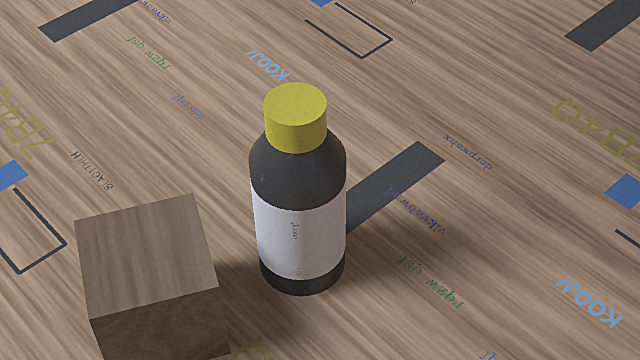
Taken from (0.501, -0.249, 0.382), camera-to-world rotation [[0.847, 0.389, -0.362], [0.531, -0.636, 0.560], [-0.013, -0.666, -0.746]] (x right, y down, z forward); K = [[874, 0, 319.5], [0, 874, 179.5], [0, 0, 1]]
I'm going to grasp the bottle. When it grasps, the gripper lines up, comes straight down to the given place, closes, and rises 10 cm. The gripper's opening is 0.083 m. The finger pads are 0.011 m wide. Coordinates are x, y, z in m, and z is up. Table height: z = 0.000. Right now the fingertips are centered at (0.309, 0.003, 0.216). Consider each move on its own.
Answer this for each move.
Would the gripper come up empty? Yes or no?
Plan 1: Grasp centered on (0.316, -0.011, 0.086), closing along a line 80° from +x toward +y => Yes
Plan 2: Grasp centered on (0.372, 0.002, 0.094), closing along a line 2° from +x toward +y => Yes
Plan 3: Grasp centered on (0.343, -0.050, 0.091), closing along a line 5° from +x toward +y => Yes
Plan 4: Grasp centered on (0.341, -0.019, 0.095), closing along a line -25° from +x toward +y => No
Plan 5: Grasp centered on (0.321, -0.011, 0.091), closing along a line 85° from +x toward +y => Yes
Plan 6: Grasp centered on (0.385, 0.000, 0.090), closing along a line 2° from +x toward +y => Yes
